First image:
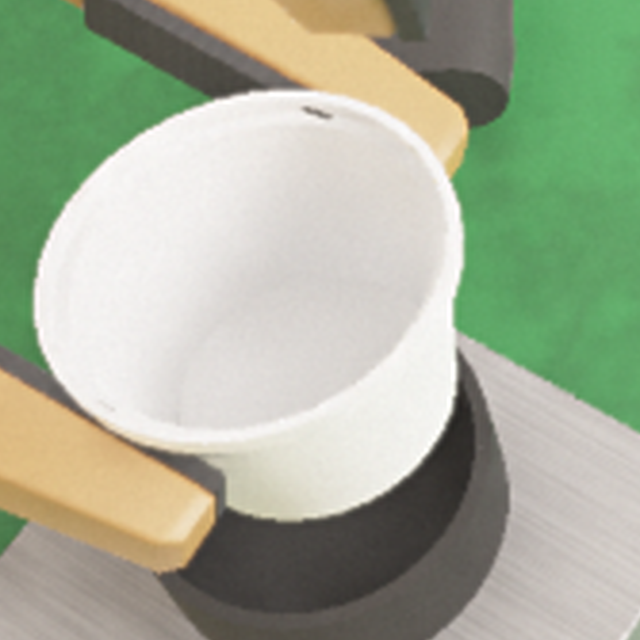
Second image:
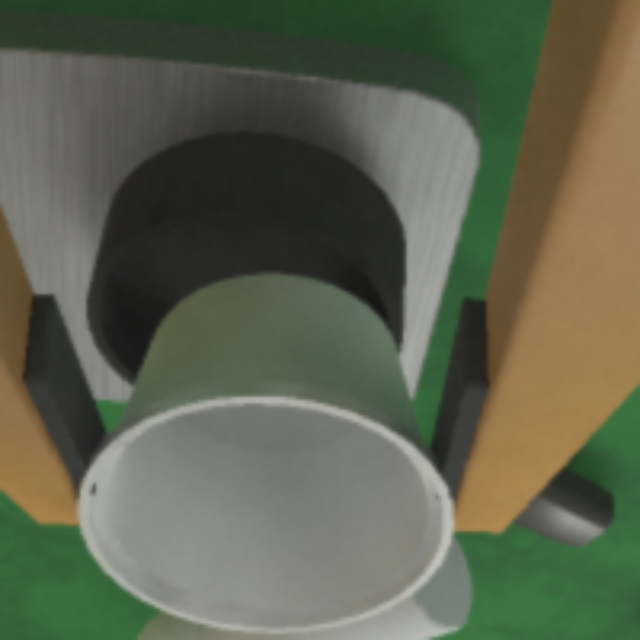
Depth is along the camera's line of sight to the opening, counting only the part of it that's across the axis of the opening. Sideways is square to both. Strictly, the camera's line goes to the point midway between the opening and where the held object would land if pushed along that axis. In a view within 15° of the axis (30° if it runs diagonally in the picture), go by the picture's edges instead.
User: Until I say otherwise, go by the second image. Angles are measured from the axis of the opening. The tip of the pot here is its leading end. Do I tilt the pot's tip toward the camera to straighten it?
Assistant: Yes.

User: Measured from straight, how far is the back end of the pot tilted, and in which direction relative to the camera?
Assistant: 5°, toward the camera

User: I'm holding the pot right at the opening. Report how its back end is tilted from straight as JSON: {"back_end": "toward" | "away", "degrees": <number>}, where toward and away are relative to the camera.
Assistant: {"back_end": "toward", "degrees": 5}

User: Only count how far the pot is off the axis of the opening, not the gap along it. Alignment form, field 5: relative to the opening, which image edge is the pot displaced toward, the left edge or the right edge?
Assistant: Right edge

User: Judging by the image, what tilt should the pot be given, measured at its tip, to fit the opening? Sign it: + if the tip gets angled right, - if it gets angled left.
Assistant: 2°

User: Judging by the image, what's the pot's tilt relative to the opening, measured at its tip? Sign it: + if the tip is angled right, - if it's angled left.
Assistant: -2°
